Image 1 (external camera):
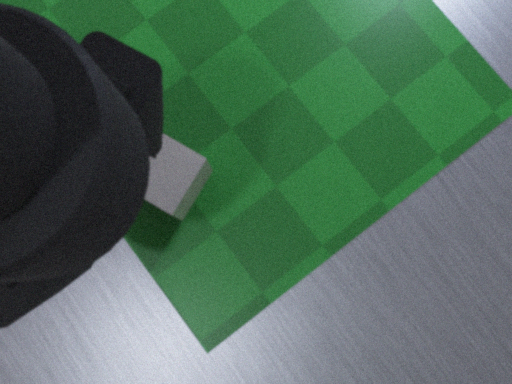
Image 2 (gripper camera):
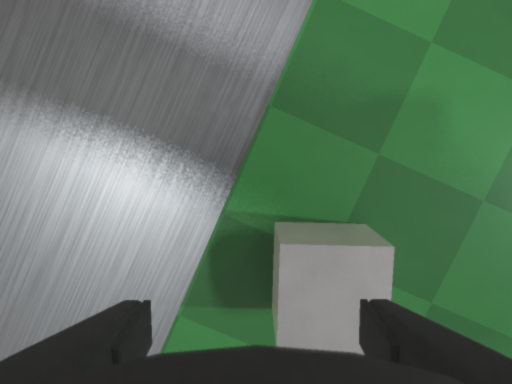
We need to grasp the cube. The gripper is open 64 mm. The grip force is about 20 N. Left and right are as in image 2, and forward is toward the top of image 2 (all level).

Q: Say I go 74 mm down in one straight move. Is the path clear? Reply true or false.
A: false
